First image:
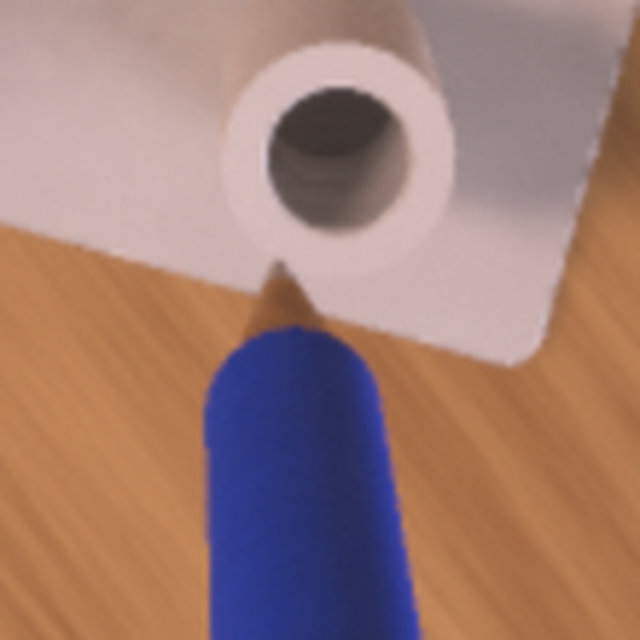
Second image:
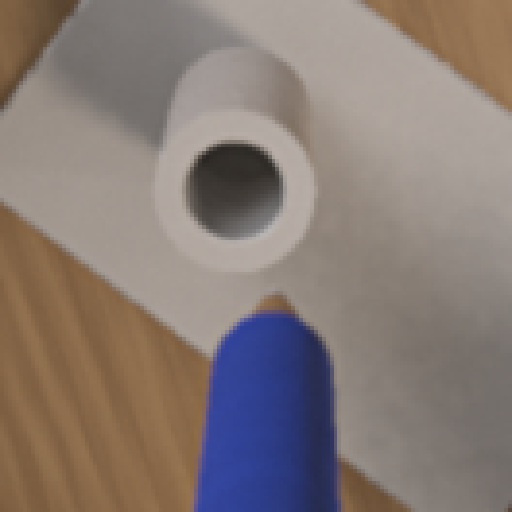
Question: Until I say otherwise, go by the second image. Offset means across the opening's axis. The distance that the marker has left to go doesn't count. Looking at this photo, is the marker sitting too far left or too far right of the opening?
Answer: It's sitting too far right.
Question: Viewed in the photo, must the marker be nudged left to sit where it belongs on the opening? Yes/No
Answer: Yes
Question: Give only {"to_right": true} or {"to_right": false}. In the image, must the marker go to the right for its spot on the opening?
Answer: {"to_right": false}
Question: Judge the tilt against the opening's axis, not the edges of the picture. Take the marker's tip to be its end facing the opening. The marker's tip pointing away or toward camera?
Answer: away
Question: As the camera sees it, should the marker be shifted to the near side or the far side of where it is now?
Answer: the near side
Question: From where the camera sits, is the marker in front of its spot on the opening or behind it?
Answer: behind
